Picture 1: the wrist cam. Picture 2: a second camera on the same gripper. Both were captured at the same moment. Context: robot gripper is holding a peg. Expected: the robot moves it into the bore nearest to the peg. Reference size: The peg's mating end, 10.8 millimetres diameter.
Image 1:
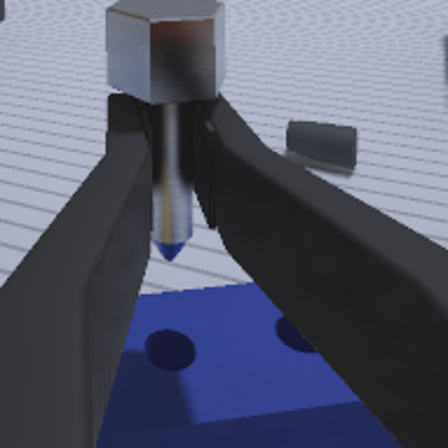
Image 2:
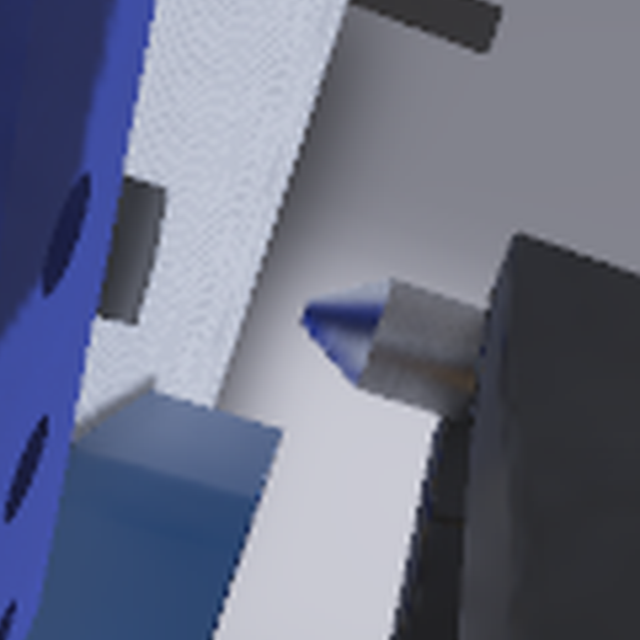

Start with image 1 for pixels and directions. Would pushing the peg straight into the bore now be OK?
Yes. It's lined up and straight, so slide it straight in.
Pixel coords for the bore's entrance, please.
[169, 349]
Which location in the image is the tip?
[169, 257]
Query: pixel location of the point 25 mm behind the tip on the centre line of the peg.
[167, 145]
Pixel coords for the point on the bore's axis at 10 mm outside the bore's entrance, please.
[169, 305]
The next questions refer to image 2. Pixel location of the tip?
[304, 310]
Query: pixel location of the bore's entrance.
[67, 234]
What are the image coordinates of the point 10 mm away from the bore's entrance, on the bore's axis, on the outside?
[183, 272]
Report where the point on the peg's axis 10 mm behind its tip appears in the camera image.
[411, 345]
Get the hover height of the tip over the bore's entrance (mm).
20.8
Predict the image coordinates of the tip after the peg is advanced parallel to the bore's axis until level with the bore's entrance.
[67, 234]
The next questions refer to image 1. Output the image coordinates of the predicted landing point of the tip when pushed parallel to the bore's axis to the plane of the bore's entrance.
[170, 348]
